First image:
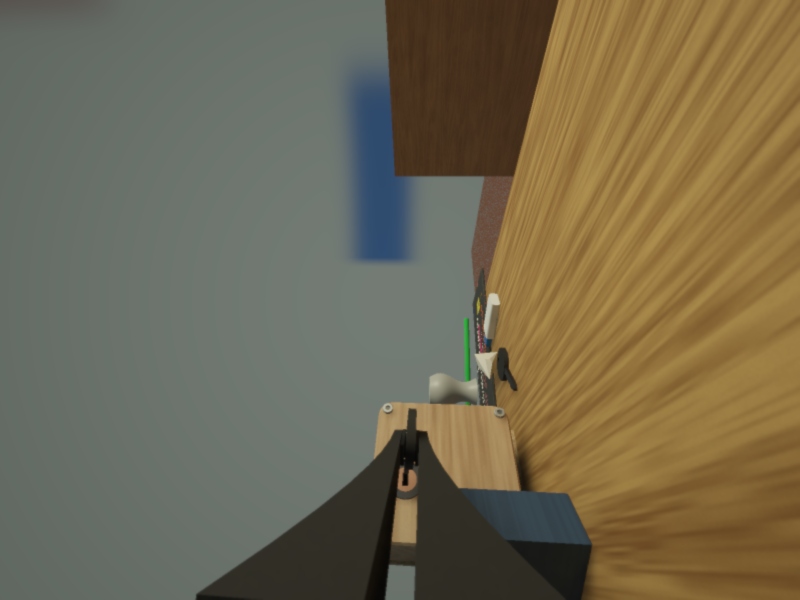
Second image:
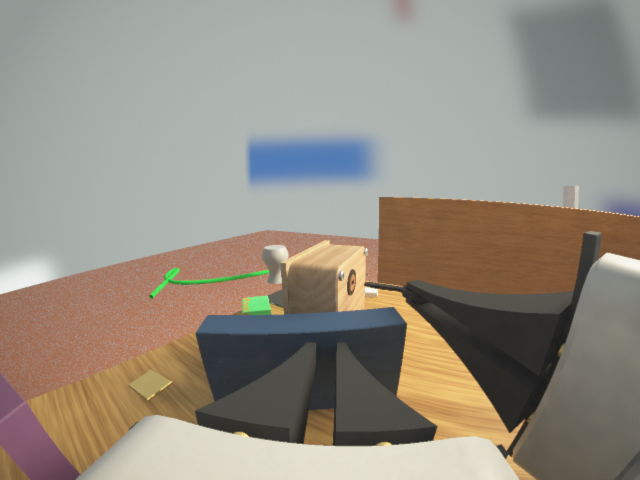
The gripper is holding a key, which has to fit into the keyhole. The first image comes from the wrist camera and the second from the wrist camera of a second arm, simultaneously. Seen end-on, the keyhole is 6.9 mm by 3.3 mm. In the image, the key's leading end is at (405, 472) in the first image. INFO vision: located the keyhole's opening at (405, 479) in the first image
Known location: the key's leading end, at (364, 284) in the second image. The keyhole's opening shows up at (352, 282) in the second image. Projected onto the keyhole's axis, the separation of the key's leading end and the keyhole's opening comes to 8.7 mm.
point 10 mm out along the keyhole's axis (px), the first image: (405, 472)
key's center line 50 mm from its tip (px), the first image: (412, 427)
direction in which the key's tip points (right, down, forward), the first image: [-0.04, 0.71, 0.70]
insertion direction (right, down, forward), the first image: [0.03, 0.72, 0.69]
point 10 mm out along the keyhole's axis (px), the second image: (366, 283)
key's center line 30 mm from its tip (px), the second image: (406, 290)
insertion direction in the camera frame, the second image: [-0.92, -0.05, 0.38]
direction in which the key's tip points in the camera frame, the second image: [-0.92, -0.12, 0.37]
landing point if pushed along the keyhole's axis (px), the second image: (352, 282)
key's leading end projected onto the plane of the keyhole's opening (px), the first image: (406, 478)

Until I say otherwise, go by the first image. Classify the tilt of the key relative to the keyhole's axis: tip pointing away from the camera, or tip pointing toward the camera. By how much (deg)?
away, 1°

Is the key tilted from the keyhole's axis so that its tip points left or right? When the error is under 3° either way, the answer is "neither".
left
